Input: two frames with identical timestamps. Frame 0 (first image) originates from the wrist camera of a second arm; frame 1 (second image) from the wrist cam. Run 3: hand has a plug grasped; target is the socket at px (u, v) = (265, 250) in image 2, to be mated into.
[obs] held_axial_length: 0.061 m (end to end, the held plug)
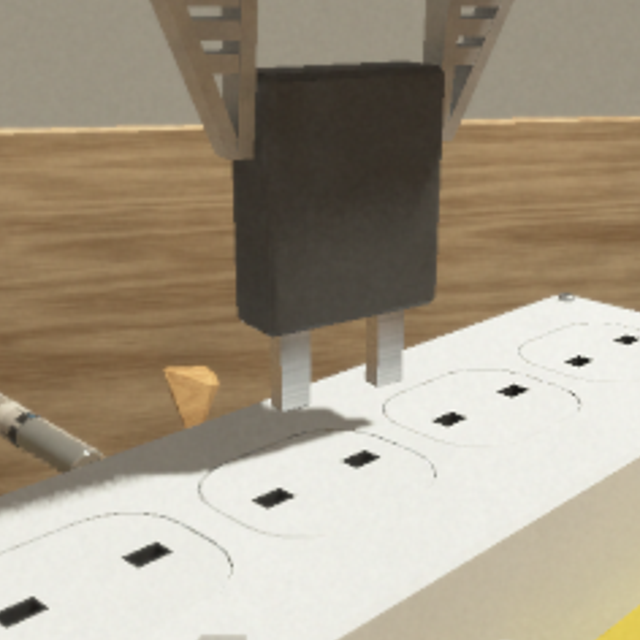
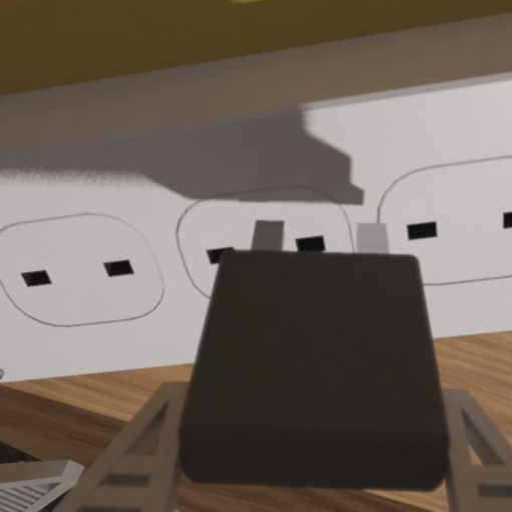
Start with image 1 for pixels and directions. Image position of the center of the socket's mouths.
(318, 477)

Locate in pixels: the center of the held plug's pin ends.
(338, 394)

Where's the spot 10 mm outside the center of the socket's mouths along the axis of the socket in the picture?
(318, 427)

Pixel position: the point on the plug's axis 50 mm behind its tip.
(340, 132)

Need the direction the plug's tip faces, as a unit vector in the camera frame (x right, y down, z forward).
[-0.01, 0.93, 0.38]

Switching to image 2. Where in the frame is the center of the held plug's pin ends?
(320, 227)

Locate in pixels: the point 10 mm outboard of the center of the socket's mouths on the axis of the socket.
(261, 275)

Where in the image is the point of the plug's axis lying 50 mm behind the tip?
(314, 405)

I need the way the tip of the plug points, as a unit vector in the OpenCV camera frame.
[0.04, -0.55, 0.83]

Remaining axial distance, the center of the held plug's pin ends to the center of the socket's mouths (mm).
9 mm

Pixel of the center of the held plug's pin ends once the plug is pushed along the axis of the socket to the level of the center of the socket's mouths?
(321, 206)

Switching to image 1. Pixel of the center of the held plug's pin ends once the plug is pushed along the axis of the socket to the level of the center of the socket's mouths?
(338, 436)

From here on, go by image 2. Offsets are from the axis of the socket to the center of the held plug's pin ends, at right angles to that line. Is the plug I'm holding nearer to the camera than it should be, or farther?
It's nearer than it should be.

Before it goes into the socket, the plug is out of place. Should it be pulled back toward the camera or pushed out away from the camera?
Pushed out

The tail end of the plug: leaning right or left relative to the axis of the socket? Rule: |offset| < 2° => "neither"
neither

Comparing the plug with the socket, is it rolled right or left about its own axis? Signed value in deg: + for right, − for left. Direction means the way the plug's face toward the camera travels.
11

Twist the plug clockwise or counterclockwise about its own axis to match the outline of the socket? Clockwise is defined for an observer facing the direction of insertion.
Counterclockwise

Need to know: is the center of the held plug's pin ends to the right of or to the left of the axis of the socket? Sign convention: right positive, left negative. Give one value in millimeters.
12

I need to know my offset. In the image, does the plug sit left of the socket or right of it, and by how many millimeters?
Right of it, 12 mm

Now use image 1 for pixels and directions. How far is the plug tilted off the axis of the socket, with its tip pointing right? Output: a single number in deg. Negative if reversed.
0

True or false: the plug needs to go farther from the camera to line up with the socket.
False
